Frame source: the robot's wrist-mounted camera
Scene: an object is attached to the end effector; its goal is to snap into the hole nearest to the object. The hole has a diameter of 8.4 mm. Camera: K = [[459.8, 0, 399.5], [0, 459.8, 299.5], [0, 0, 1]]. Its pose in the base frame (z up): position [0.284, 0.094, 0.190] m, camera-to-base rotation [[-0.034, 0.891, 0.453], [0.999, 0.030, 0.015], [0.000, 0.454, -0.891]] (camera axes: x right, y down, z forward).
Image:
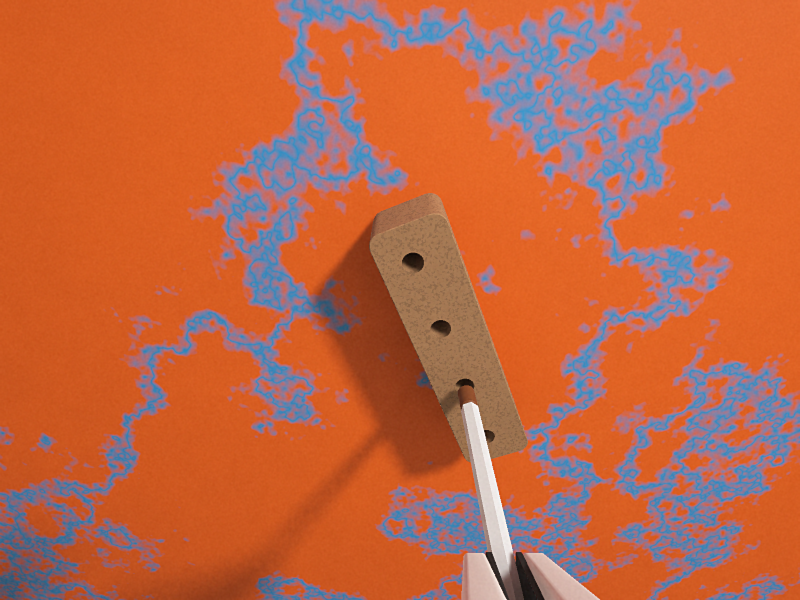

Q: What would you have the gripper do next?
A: It's lined up and straight, so guide it straight in.
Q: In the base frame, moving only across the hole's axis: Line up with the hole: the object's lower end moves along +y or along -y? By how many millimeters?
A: 0.0 mm
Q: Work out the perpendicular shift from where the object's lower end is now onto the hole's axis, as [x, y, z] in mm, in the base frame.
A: [0.2, 0.0, 0.0]
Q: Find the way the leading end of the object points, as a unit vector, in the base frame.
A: [0.00, -0.01, -1.00]
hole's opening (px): [464, 386]
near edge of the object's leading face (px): [464, 385]
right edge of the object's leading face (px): [471, 389]
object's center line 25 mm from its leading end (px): [474, 432]
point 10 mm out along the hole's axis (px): [467, 401]
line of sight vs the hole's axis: 38 degrees
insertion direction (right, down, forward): [0.00, -0.45, 0.89]
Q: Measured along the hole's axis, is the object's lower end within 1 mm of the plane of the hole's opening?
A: no
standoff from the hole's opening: 3.1 mm
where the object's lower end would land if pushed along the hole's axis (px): [464, 386]
